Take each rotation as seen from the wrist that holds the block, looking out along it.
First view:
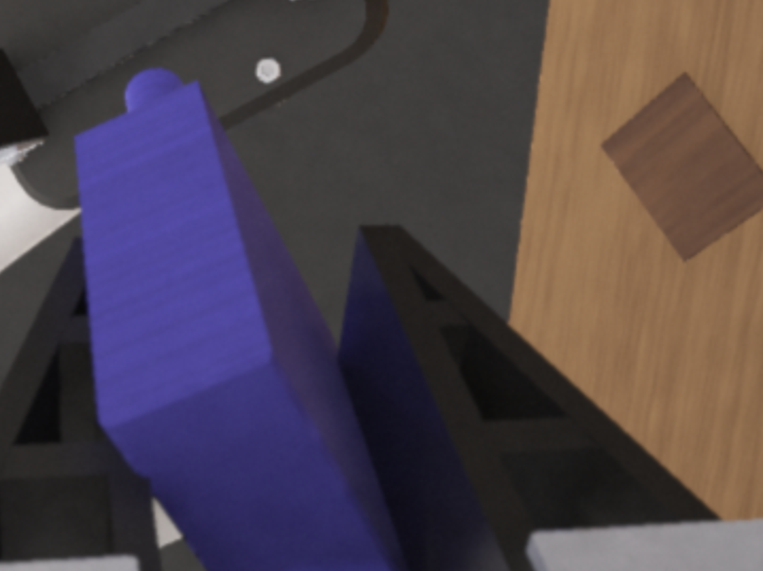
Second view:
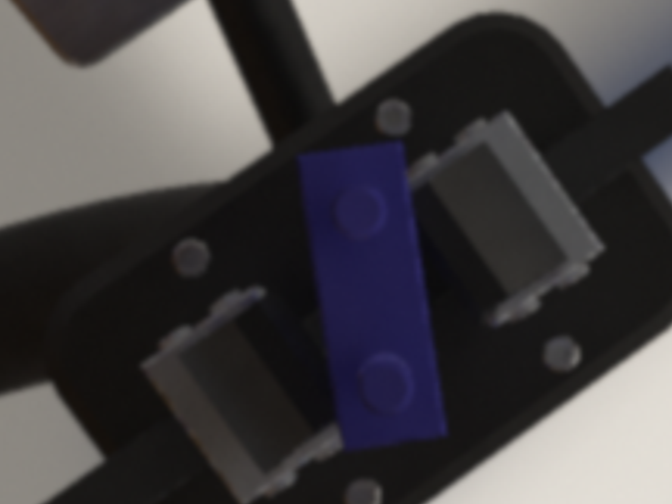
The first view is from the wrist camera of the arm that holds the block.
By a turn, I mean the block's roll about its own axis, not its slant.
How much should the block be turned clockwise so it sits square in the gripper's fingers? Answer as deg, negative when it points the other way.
+27
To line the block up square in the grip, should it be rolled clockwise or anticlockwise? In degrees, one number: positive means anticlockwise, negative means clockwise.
-27
